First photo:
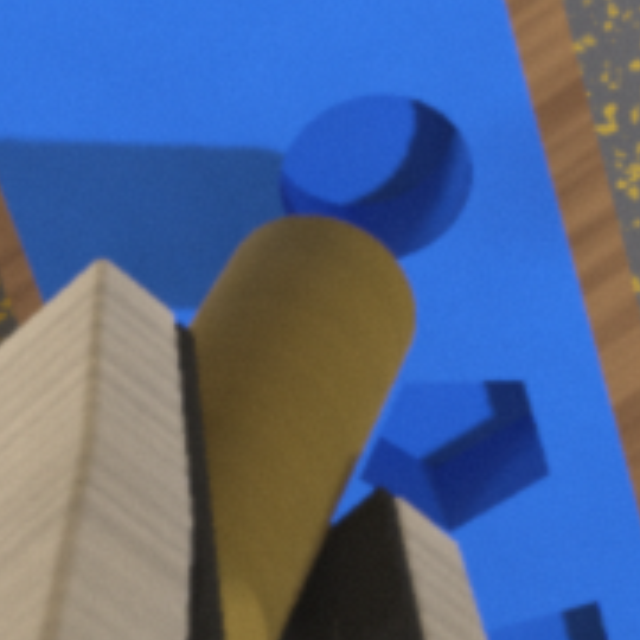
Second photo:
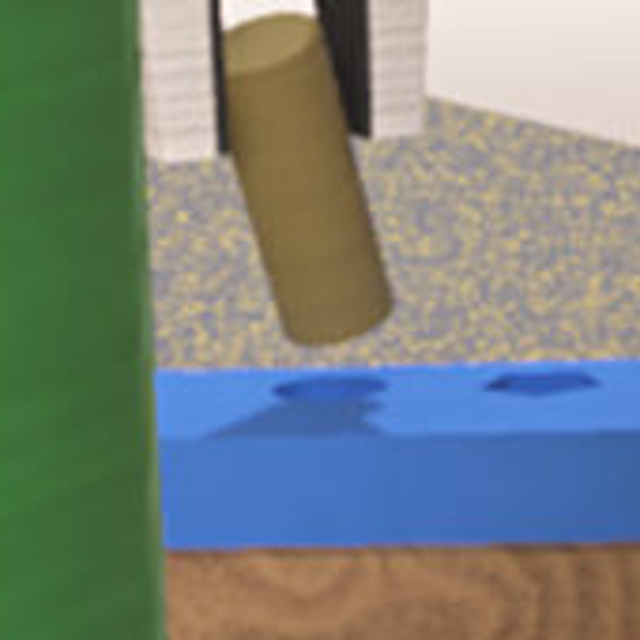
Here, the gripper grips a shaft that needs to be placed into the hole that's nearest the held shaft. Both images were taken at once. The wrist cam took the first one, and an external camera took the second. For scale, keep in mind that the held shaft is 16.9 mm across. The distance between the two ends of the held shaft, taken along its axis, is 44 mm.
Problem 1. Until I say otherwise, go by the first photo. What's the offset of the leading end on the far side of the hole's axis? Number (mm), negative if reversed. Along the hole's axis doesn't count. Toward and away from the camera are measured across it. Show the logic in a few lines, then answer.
The first photo: leading end at [319, 304], hole at [376, 179]
The second photo: leading end at [338, 315], hole at [330, 388]
Let g be the gap along the axis, d the offset away from the first photo's camera, and s the offset to the right in the first photo
s ≈ -7.1 mm
In the first photo it looks 9.0 mm out along the axis: 0.54 g + 0.84 d + 0.03 s = 9.0
In the second photo it looks 10.4 mm out along the axis: 0.98 g - 0.04 d + 0.2 s = 10.4
Solving: g = 12.2 mm, d = 3.1 mm
Answer: 3.1
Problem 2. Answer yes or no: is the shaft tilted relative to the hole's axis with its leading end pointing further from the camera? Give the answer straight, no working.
Yes
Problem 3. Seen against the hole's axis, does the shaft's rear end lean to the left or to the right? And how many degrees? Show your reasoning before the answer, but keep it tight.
Leading end at [319, 304]
20 mm back along its center line: [251, 431]
If it were straight, that would be at [347, 453]
The difference has a component of 89.5 px to the left
At about 13.03 px/mm, that's 89.5 / 13.03 = 6.9 mm
Its rear end leans asin(6.9 / 20) = 20° that way, so its leading end points to the right
Answer: Left, 20 degrees
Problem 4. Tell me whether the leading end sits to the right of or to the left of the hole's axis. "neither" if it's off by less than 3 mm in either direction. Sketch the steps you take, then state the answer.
Leading end at [319, 304], hole at [376, 179]
Gap along the axis ≈ 12.2 mm
Pushed straight in, it lands at [304, 226]
Its miss has a component of 80.0 px to the left
Scale that way ≈ 11.28 px/mm
Offset = 80.0 / 11.28 = 7.1 mm
Answer: Left
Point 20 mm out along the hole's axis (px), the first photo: [408, 309]
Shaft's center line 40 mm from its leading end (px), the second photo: [267, 69]
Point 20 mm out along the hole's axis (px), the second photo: [324, 253]
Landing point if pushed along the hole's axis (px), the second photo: [341, 398]
